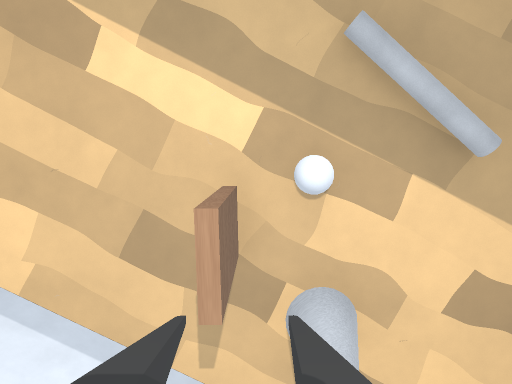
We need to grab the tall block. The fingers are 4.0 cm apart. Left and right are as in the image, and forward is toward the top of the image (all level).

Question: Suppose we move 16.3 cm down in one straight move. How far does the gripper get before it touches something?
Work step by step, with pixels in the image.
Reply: Path of the gripper's tip: (236, 319) to (251, 225)
Height above the table: 16.6 cm to 0.4 cm
After 4.8 cm, a finger hits the tall block at (207, 276).
Answer: About 4.8 cm

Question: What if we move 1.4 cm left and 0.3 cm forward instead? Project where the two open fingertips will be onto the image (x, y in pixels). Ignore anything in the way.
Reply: (150, 310) and (252, 310)

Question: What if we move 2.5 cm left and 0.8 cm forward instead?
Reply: (120, 299) and (222, 298)

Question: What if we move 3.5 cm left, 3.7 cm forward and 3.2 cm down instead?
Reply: (128, 210) and (210, 209)

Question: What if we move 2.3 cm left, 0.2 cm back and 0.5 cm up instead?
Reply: (122, 331) and (227, 330)

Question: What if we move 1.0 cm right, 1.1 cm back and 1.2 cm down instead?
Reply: (216, 329) and (308, 328)

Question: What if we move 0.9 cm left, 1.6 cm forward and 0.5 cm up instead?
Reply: (156, 286) and (264, 285)

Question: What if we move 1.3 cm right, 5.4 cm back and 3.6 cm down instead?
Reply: (229, 380) and (306, 380)
